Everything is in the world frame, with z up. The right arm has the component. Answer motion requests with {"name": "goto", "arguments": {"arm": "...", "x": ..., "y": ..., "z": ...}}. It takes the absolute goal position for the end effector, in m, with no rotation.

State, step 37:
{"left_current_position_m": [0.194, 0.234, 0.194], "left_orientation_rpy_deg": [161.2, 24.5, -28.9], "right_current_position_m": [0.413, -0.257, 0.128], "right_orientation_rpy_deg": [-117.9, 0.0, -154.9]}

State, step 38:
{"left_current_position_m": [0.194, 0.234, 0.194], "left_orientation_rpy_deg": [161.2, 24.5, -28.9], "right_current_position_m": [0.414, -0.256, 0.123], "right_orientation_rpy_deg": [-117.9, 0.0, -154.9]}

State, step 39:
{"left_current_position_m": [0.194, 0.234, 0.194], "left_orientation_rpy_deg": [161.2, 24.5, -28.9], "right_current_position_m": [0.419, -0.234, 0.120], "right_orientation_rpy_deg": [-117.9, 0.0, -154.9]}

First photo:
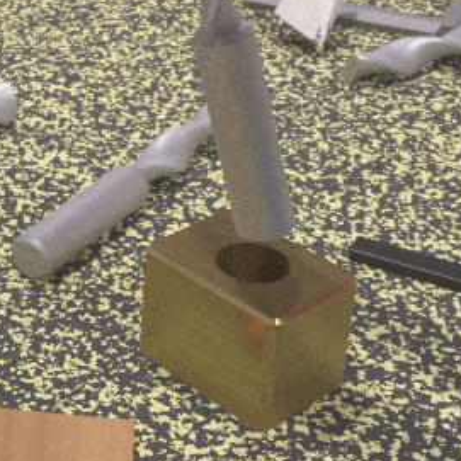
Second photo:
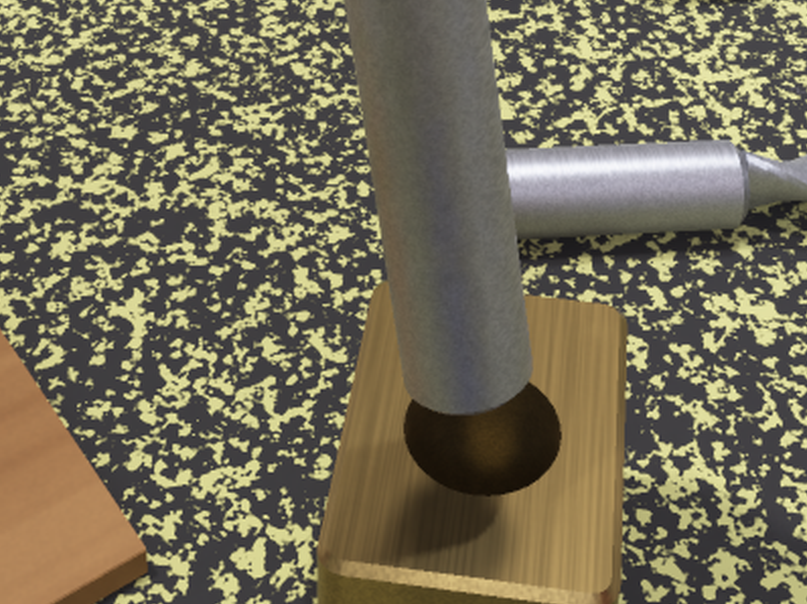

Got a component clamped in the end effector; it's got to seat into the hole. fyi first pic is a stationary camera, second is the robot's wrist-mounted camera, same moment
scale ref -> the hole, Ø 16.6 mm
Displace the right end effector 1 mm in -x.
{"name": "goto", "arguments": {"arm": "right", "x": 0.418, "y": -0.234, "z": 0.120}}
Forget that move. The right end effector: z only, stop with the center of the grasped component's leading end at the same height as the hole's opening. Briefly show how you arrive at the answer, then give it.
Now at [0.419, -0.234, 0.120]
Move by [0.000, 0.000, -0.011]
x: 0.419 + 0.000 = 0.419
y: -0.234 + 0.000 = -0.234
z: 0.120 - 0.011 = 0.109
Final answer: {"name": "goto", "arguments": {"arm": "right", "x": 0.419, "y": -0.234, "z": 0.109}}
